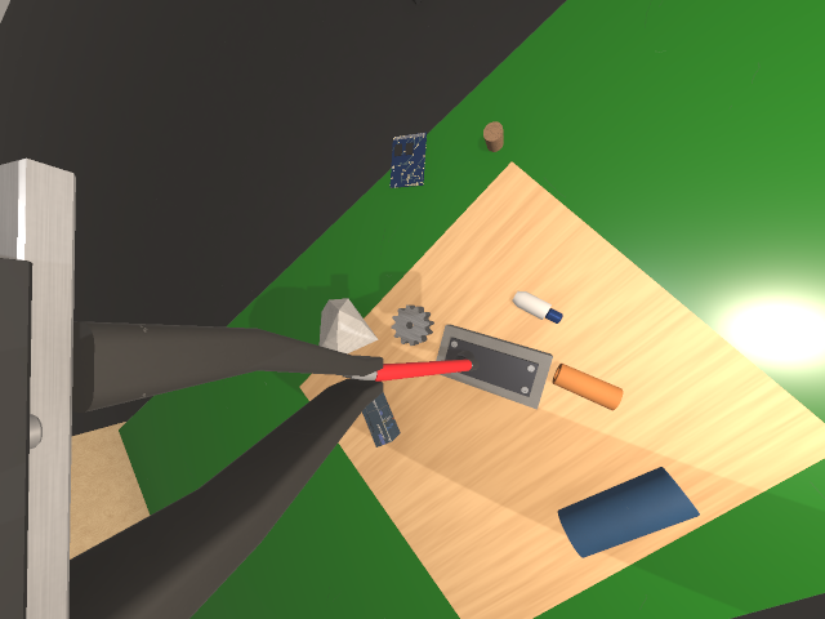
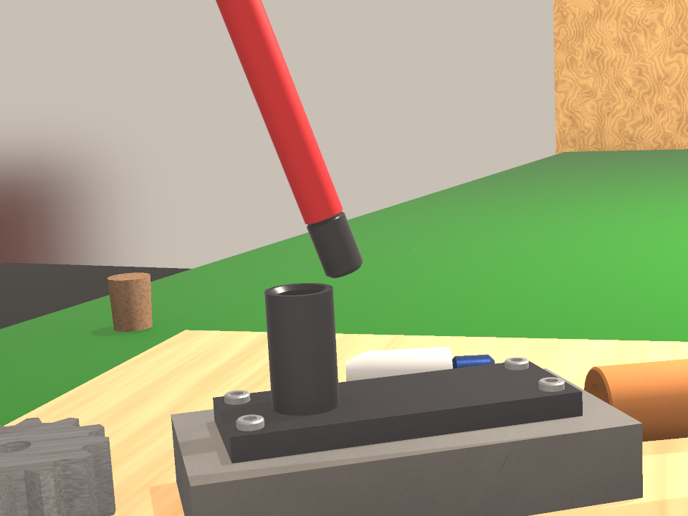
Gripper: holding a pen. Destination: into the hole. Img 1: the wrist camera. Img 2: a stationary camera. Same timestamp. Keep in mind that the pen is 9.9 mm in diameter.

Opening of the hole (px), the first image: (460, 363)
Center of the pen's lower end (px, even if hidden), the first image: (474, 364)
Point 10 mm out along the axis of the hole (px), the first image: (458, 364)
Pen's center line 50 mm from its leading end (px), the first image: (444, 367)
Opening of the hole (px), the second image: (298, 289)
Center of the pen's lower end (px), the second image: (345, 271)
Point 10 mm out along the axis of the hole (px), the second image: (296, 248)
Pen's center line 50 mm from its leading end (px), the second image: (269, 78)
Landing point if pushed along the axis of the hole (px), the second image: (346, 282)
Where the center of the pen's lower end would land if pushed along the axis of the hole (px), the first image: (475, 363)
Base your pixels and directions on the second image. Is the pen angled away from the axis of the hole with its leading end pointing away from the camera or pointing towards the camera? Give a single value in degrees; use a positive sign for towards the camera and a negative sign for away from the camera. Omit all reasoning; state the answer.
-3
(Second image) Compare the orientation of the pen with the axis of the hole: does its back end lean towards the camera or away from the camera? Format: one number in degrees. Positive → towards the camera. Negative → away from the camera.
+3
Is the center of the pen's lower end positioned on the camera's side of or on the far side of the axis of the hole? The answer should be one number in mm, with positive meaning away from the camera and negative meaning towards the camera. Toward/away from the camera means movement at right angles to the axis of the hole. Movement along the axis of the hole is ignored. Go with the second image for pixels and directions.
+6
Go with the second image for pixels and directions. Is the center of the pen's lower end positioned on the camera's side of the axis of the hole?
No
